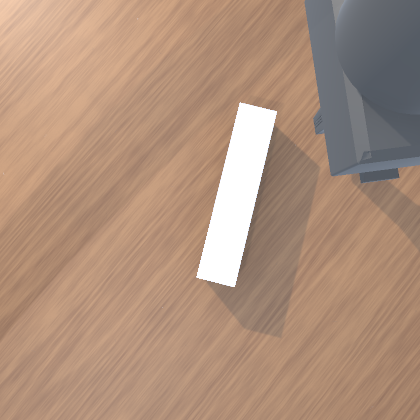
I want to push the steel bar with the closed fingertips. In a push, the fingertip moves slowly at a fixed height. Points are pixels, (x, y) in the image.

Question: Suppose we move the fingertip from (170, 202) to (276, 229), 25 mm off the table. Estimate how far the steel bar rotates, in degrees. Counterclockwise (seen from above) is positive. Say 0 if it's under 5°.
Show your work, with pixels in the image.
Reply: In the image, it goes mostly right.
The center of mass is at (236, 194).
The push's line passes below the center of mass.
Pushing right, below the center of mass, turns it counterclockwise.
Answer: 45
